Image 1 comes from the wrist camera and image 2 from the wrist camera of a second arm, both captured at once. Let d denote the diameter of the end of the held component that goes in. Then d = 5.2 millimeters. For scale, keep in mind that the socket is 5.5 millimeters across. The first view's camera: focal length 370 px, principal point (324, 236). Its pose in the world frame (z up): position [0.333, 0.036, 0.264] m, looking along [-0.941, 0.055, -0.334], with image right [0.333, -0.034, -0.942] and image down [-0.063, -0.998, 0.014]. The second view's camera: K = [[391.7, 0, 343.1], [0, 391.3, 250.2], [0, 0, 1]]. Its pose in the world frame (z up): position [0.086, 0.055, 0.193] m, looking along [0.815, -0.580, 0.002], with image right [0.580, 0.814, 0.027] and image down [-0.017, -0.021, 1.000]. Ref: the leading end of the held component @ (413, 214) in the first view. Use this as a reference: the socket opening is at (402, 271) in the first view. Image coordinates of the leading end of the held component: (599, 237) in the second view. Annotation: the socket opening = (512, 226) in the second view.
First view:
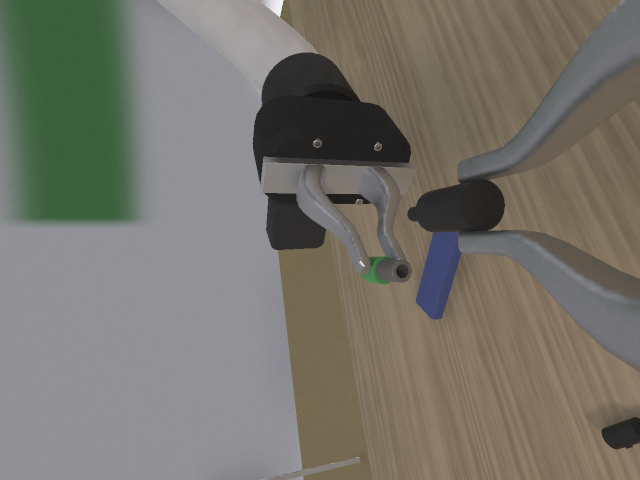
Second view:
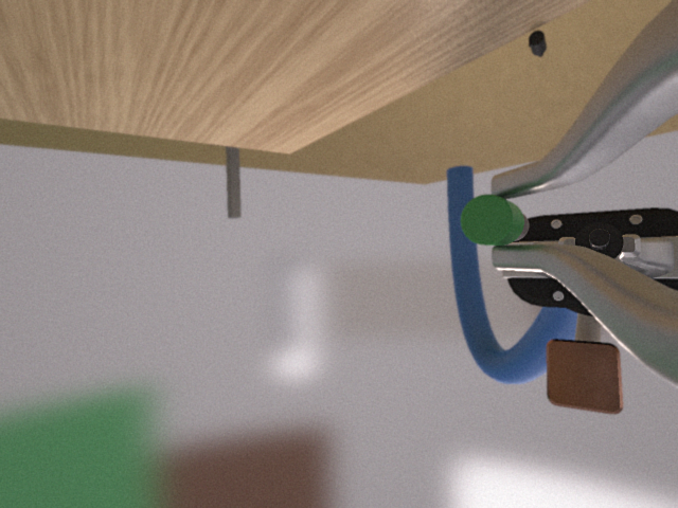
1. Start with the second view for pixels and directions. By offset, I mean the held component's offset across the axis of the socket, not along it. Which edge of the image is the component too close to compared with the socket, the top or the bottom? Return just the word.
bottom
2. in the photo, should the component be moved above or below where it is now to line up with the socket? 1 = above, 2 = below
1
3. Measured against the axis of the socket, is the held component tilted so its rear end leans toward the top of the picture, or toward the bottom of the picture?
Down
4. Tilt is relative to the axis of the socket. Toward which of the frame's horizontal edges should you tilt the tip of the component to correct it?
Toward the bottom edge
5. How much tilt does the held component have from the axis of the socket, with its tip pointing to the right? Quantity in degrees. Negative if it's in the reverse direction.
3
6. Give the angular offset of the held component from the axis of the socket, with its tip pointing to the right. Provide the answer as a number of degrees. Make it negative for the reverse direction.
3
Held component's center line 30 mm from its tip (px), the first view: (465, 207)
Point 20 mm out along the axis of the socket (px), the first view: (432, 272)
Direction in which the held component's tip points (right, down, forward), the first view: [-0.23, 0.00, 0.97]
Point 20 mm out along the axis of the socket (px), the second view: (526, 229)
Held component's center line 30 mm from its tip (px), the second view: (597, 247)
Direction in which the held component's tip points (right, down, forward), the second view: [-0.53, -0.09, -0.84]
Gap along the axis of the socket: 16 mm
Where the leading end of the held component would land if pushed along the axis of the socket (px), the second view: (596, 235)
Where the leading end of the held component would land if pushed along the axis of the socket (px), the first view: (391, 219)
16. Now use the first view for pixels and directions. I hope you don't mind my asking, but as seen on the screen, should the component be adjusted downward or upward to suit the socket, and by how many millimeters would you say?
Downward, 21 mm
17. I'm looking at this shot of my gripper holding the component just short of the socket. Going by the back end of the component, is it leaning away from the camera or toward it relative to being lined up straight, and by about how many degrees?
Toward the camera, 5°
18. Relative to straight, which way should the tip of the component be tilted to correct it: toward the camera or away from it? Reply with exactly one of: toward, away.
toward
